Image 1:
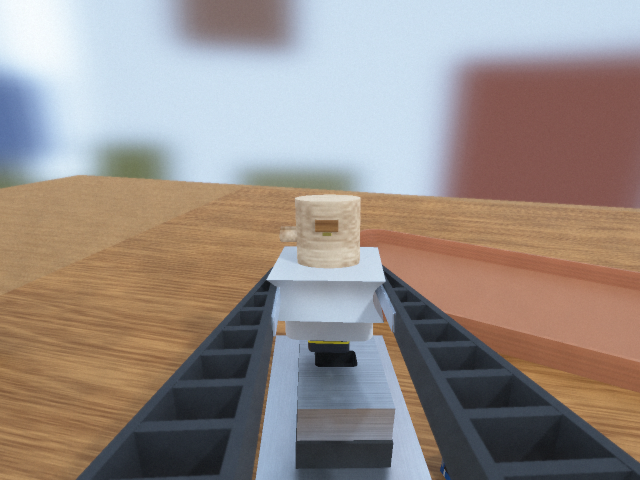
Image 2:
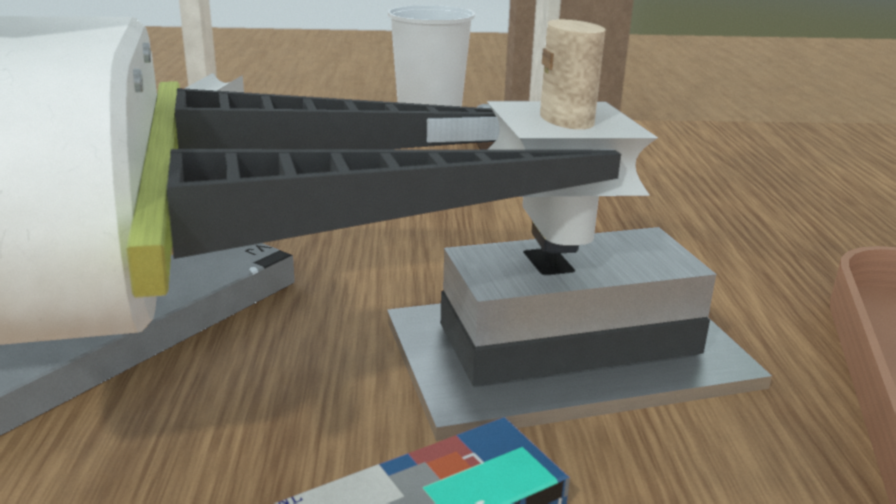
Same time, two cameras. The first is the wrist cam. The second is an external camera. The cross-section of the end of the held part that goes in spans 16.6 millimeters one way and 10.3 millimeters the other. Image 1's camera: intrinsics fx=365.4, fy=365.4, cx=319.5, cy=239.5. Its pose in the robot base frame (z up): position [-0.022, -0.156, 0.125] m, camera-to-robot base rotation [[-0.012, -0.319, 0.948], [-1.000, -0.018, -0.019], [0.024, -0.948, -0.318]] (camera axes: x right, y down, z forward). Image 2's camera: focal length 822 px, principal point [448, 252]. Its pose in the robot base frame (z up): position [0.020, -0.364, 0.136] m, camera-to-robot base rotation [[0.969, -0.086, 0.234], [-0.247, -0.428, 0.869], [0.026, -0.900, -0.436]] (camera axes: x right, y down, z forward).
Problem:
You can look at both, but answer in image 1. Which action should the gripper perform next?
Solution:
Swing the held part's top 2.5° to the right, pivoting on its tip. Turn it 6.3° anticlockwise, as seen from its top. Move the held part 2.8 mm to the right and 2.1 mm toward the viewer. Then push it straight in.
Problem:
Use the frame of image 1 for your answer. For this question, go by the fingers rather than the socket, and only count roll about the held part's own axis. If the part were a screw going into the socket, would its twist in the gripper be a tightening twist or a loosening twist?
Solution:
It would be a tightening twist of 6.3 degrees.
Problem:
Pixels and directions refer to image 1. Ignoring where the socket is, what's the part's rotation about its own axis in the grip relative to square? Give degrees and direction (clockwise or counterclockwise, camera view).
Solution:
6.3° clockwise
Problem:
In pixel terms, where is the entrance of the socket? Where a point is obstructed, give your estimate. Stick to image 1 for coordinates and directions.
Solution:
[335, 358]
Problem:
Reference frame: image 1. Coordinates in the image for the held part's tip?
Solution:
[329, 345]
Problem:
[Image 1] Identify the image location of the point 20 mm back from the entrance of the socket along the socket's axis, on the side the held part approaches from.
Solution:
[337, 315]
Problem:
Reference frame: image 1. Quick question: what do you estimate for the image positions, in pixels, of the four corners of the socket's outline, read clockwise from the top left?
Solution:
[314, 350], [354, 350], [358, 366], [315, 366]
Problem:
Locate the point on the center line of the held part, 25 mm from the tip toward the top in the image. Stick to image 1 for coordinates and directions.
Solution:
[328, 289]
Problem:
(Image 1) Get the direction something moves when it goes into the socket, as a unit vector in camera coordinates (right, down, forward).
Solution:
[-0.02, 0.95, 0.32]
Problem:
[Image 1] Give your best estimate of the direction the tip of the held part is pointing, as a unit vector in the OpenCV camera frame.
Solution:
[0.02, 0.96, 0.29]
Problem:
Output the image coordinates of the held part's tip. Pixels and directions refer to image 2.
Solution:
[554, 242]
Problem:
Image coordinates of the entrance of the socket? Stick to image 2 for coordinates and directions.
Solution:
[548, 260]
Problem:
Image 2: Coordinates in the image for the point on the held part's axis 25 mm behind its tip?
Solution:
[562, 159]
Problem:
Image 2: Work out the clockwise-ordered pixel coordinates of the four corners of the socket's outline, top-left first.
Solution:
[521, 250], [554, 246], [577, 272], [542, 276]
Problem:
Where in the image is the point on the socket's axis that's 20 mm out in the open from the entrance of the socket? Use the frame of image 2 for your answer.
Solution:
[554, 196]
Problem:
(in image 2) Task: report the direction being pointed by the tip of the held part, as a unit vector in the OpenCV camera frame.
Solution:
[-0.04, 0.92, 0.39]
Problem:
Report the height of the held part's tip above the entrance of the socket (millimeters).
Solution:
4.4
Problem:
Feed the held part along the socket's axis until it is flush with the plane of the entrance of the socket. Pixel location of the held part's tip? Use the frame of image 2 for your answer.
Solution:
[552, 256]
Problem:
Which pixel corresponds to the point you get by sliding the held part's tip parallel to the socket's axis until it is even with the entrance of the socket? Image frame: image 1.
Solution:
[329, 354]
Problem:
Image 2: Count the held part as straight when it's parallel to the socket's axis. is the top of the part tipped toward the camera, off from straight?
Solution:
no
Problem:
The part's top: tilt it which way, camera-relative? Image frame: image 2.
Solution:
Toward the camera.
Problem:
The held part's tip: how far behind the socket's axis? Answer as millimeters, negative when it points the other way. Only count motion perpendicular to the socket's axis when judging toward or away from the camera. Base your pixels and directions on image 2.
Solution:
3.3
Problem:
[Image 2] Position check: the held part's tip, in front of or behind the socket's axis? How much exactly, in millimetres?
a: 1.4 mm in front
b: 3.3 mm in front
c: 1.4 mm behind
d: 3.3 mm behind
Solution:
d
